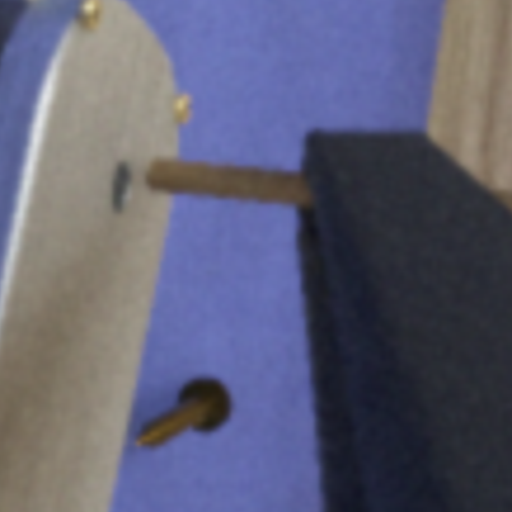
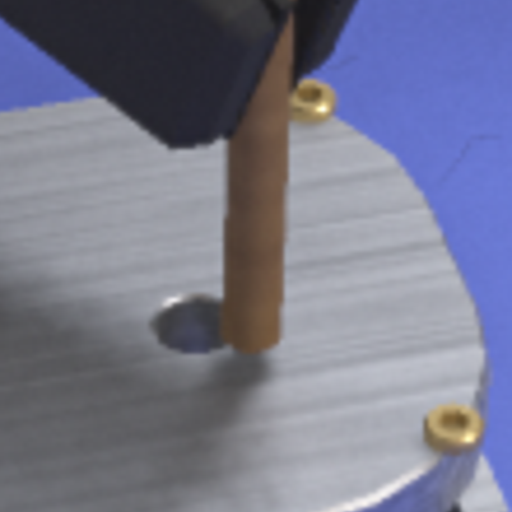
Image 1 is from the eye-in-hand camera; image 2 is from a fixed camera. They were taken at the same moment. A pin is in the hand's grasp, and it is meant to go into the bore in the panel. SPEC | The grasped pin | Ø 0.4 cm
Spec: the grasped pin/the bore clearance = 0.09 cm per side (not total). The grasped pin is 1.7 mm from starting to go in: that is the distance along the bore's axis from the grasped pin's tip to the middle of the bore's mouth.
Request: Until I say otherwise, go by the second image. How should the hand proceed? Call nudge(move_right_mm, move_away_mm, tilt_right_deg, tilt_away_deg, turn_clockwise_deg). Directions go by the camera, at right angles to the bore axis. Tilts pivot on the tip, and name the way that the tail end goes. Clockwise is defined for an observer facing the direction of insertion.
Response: nudge(-3.7, 3.7, -2, -1, 0)
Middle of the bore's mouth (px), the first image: [121, 186]
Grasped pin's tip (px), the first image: [150, 174]
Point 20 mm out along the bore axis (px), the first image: [289, 210]
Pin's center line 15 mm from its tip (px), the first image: [272, 186]
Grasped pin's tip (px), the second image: [251, 339]
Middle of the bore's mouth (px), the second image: [196, 323]
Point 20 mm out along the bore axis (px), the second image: [192, 88]
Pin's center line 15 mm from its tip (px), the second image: [257, 160]
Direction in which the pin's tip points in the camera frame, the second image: [-0.05, 0.81, 0.58]
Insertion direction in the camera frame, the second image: [-0.02, 0.80, 0.60]
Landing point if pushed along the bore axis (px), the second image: [251, 358]
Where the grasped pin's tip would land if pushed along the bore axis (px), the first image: [137, 172]

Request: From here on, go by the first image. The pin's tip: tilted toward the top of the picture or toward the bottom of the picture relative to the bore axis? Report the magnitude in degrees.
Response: Down, 2 degrees

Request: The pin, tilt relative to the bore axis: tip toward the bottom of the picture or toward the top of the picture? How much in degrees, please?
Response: Down, 2 degrees

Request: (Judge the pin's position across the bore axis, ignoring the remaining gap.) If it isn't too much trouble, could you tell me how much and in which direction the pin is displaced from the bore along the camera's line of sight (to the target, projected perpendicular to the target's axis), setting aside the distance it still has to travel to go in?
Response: 4.9 mm away from the camera
